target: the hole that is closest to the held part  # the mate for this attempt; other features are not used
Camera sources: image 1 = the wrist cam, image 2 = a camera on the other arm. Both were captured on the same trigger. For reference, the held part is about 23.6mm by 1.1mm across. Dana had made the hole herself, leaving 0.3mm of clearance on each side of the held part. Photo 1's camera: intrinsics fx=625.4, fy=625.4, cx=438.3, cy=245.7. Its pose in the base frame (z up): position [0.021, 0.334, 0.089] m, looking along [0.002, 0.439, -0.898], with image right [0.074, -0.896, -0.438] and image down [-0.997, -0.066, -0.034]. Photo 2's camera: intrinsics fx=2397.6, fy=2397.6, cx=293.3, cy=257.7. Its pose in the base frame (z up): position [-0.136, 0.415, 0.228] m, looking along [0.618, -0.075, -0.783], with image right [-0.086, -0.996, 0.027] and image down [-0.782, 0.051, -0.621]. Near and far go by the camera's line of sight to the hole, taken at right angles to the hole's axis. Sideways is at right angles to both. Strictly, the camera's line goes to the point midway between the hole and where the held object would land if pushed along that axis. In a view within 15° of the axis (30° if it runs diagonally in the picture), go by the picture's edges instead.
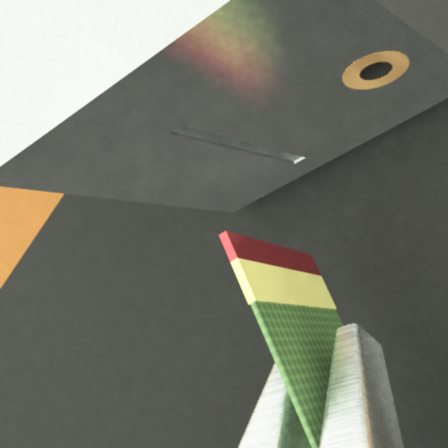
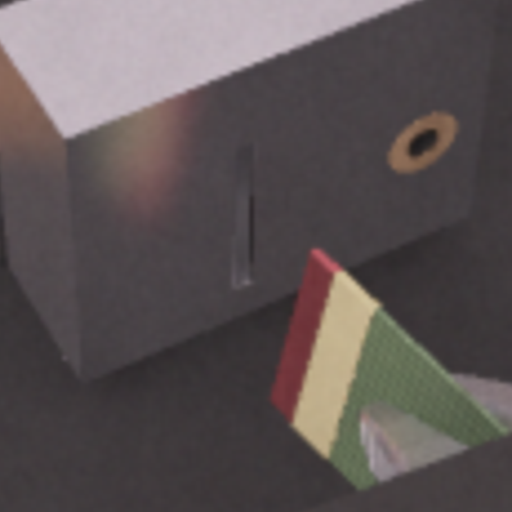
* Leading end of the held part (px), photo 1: x=270, y=246
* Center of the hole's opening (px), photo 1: x=245, y=147
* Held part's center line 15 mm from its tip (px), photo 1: x=312, y=338
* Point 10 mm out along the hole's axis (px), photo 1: x=263, y=211
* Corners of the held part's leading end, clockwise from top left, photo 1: x=218, y=235, x=225, y=230, x=311, y=254, x=305, y=258
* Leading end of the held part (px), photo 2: x=293, y=326
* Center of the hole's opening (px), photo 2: x=244, y=218
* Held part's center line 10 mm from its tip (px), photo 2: x=353, y=385
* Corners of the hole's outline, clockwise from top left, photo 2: x=238, y=149, x=252, y=143, x=249, y=281, x=236, y=287
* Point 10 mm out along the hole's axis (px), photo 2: x=288, y=280
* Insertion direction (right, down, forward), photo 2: [-0.50, -0.69, 0.53]
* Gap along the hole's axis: 14.5 mm
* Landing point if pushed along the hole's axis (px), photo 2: x=229, y=235
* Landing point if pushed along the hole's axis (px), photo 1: x=245, y=155
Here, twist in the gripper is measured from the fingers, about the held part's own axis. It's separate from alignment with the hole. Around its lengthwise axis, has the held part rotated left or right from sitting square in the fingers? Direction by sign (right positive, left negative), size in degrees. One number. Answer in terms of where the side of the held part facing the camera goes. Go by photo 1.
8
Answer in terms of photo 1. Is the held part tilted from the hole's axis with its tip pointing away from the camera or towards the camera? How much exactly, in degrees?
Away, 6°
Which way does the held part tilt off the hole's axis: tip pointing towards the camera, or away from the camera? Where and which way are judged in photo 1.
Away
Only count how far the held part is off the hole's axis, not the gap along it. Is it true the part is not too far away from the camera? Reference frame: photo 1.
No
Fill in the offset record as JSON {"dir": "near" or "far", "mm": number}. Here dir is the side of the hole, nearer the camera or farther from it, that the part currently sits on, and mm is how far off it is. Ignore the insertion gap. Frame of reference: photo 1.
{"dir": "far", "mm": 2.8}
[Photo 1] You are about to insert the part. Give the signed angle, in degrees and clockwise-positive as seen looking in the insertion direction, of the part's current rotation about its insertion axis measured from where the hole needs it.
+12°
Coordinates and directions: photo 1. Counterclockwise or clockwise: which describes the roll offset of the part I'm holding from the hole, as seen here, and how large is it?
Clockwise, 12°.
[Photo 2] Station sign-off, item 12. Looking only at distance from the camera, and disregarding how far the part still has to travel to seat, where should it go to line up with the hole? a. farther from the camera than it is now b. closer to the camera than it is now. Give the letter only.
b
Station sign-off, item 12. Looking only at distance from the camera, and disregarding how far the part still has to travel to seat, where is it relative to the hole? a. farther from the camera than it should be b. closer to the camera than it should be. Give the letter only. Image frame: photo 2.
a
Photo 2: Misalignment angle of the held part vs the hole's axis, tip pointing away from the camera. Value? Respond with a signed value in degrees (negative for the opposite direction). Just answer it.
-4
